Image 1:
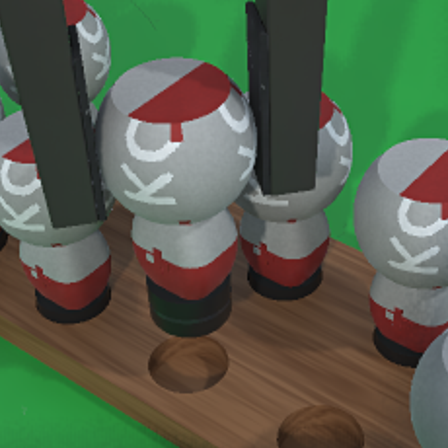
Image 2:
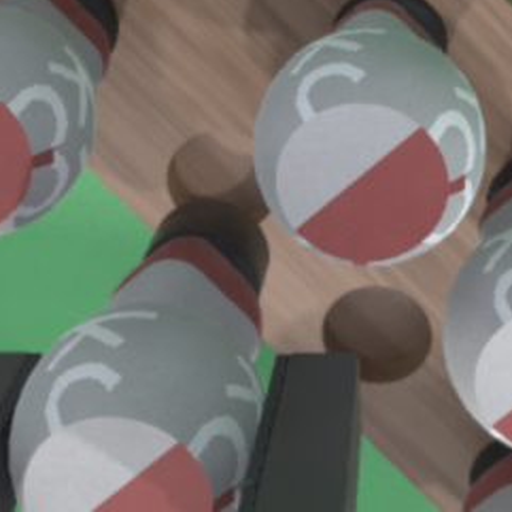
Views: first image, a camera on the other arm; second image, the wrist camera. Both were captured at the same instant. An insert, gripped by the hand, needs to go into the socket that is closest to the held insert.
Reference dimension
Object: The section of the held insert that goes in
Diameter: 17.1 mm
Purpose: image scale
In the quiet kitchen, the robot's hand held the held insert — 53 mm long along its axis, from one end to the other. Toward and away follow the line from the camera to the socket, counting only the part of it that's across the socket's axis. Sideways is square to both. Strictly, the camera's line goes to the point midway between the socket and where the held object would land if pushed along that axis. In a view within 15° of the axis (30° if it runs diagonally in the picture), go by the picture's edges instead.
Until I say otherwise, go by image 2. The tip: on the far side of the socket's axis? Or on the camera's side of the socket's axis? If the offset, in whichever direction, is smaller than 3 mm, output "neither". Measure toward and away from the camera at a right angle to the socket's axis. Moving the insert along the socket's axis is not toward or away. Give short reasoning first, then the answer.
Image 2: tip at (212, 249), socket at (222, 182)
Image 1: tip at (191, 310), socket at (188, 363)
Let g be the gap along the axis, d the offset away from image 2's camera, and s the offset to the right in image 2
s ≈ 2.1 mm
In image 2 it looks 9.3 mm out along the axis: 0.48 g + 0.88 d - 0.01 s = 9.3
In image 1 it looks 10.8 mm out along the axis: 0.69 g - 0.69 d - 0.22 s = 10.8
Solving: g = 17.4 mm, d = 1.1 mm
Final answer: neither
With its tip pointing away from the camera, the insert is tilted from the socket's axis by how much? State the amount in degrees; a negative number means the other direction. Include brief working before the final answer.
If it were straight, the insert would be seen about 31° from end-on
It's seen about 31° from end-on
Its back end leans 31 - 31 = 0°
Final answer: 0
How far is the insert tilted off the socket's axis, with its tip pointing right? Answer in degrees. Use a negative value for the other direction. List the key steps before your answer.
Tip at (212, 249)
50 mm back along its center line: (125, 481)
If it were straight, that would be at (125, 481)
The difference has a component of 0.0 px left
At about 9.11 px/mm, that's 0.0 / 9.11 = 0.0 mm
Its back end leans asin(0.0 / 50) = 0° that way
Final answer: 0
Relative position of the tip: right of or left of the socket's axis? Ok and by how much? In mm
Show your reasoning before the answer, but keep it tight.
Tip at (212, 249), socket at (222, 182)
Gap along the axis ≈ 17.5 mm
Pushed straight in, it lands at (233, 193)
Its miss has a component of 13.5 px right
Scale that way ≈ 6.39 px/mm
Offset = 13.5 / 6.39 = 2.1 mm
Final answer: Right, 2.1 mm
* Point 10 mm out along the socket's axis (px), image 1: (185, 330)
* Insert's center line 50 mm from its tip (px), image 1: (172, 104)
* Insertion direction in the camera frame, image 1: [0.05, 0.71, 0.71]
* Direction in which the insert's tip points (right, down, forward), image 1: [0.05, 0.71, 0.71]
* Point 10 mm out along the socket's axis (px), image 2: (210, 213)
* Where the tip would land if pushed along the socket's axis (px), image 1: (196, 367)
